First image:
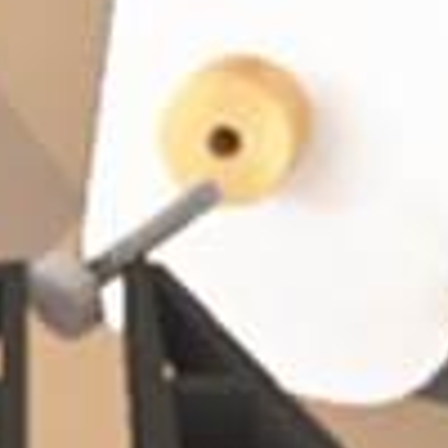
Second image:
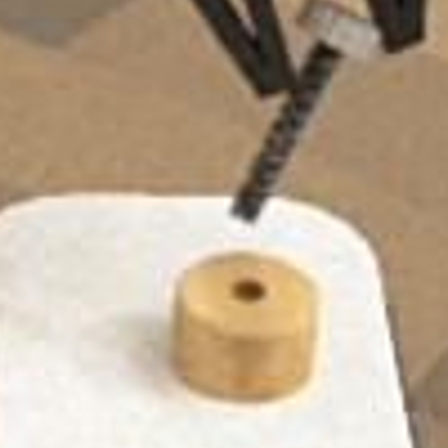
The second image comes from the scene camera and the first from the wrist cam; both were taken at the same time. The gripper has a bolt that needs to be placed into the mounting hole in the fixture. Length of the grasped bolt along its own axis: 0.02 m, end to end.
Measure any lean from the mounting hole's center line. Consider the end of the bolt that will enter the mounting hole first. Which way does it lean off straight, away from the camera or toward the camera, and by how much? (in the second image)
Toward the camera, 26°
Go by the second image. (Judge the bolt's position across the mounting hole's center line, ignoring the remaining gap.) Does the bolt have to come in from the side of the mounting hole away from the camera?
Yes
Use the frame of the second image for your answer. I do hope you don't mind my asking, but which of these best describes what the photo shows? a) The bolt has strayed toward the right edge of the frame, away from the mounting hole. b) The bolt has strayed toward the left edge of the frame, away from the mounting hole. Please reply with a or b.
b
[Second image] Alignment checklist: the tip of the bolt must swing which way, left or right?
right
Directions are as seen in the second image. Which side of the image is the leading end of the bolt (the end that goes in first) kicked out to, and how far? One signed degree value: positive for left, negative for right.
22°
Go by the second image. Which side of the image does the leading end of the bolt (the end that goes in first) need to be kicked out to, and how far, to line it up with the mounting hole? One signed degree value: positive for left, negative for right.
-22°
